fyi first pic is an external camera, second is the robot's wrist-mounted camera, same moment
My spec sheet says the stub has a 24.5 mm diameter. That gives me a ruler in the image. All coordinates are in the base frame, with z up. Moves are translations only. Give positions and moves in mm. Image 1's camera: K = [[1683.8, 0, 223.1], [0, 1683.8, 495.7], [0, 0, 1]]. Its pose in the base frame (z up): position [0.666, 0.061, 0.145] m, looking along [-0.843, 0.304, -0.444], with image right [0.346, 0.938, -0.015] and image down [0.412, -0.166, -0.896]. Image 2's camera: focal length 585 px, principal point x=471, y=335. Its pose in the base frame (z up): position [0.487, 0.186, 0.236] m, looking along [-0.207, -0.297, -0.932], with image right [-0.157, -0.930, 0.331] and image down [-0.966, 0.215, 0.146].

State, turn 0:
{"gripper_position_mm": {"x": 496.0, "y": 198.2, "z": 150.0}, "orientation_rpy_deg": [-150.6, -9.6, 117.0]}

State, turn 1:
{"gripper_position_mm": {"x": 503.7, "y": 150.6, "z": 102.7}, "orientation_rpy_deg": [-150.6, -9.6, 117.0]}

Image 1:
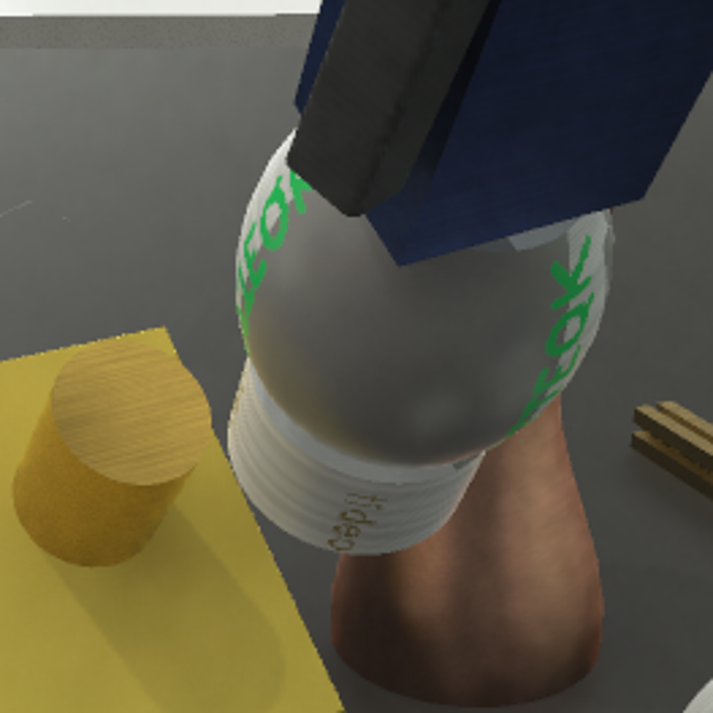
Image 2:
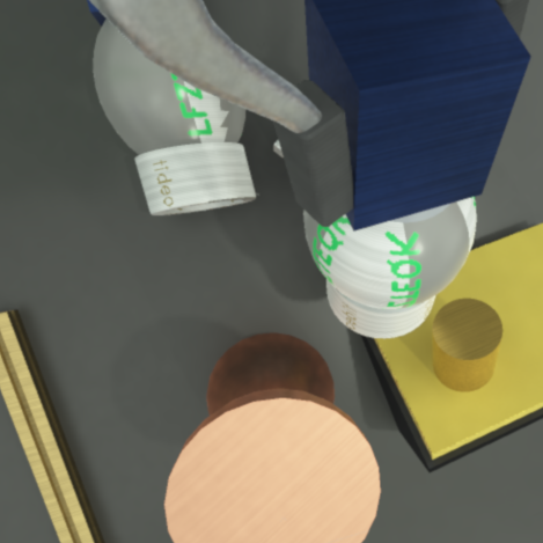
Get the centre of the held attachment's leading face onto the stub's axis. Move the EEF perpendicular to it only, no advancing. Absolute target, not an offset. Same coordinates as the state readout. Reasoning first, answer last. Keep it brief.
Now at {"x": 503.7, "y": 150.6, "z": 102.7}
Move by {"x": -11.0, "y": -25.1, "z": 12.4}
x: 503.7 - 11.0 = 492.7
y: 150.6 - 25.1 = 125.5
z: 102.7 + 12.4 = 115.1
Answer: {"x": 492.7, "y": 125.5, "z": 115.1}
